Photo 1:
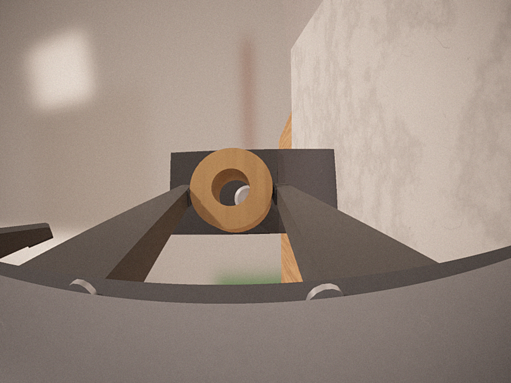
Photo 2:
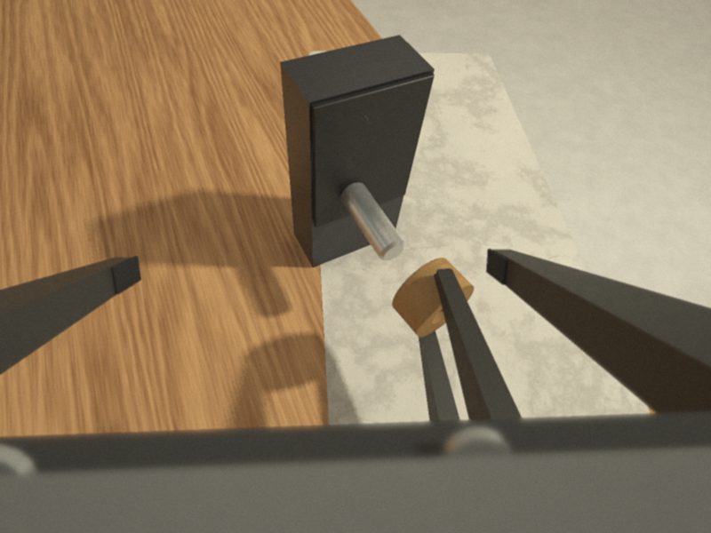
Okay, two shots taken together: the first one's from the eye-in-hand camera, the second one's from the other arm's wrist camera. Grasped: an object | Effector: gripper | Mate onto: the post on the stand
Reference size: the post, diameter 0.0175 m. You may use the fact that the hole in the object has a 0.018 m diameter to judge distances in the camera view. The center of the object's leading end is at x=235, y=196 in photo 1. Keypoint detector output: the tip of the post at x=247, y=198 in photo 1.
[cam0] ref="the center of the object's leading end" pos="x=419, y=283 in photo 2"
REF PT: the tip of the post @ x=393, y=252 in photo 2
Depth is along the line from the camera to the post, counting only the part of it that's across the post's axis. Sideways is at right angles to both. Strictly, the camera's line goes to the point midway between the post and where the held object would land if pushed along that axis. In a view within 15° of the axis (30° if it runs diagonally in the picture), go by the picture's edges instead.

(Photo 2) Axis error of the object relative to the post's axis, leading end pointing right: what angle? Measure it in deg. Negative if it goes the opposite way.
-8
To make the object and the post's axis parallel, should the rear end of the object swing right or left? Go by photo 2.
left
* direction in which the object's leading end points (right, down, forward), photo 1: [0.04, 0.22, 0.97]
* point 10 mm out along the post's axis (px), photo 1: x=247, y=197
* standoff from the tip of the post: 26.9 mm
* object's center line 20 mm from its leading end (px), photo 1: x=230, y=187
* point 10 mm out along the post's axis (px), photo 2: x=402, y=265
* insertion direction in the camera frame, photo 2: [-0.47, -0.76, 0.45]
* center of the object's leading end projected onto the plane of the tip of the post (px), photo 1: x=238, y=199
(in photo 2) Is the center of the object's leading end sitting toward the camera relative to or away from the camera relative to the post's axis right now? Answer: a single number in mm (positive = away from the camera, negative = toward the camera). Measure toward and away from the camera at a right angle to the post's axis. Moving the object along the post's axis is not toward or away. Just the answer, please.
-5.5
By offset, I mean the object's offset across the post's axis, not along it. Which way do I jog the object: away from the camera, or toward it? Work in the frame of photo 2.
away
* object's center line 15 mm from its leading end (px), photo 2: x=438, y=303
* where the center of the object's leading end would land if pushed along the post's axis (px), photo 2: x=394, y=247
